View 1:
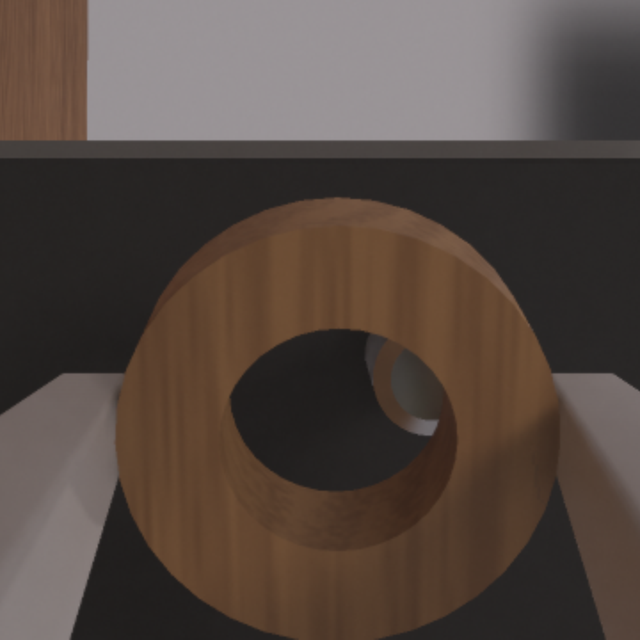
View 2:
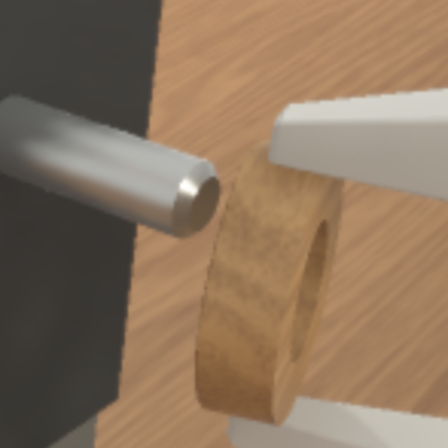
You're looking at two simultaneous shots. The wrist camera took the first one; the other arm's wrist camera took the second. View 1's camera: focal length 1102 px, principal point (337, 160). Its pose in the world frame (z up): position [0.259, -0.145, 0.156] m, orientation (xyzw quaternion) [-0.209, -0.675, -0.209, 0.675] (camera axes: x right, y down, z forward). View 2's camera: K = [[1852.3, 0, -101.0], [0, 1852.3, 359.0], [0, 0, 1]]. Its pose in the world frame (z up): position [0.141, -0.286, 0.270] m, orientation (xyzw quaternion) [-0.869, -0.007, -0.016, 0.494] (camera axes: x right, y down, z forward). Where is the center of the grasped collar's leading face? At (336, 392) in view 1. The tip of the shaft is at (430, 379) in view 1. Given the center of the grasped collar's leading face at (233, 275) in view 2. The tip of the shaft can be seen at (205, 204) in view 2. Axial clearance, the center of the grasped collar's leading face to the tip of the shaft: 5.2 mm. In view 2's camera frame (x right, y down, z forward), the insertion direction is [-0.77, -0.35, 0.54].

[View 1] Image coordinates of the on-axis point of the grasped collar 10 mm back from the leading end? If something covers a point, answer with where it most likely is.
(338, 441)
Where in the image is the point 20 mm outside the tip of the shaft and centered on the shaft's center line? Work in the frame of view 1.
(453, 405)
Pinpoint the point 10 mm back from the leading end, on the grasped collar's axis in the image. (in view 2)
(308, 291)
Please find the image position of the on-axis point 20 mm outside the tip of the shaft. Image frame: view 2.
(342, 253)
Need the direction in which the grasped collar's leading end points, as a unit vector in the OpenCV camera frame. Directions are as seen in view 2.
[-0.92, -0.22, 0.33]
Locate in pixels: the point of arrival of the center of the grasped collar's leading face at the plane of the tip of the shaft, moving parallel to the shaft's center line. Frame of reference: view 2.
(199, 263)
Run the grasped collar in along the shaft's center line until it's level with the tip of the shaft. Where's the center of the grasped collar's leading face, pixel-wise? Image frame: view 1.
(336, 386)
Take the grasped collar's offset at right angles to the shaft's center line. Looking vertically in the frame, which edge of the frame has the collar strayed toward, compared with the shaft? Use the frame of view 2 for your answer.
The bottom edge
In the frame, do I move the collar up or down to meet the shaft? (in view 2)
up
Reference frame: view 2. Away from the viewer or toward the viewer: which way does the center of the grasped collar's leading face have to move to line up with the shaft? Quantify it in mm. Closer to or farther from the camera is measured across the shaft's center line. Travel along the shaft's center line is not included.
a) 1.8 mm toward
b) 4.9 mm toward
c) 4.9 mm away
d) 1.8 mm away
b
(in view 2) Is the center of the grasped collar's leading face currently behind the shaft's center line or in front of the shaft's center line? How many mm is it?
behind, 4.9 mm
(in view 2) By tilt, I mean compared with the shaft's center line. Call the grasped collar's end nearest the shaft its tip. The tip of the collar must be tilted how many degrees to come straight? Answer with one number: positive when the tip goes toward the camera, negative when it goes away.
-14°
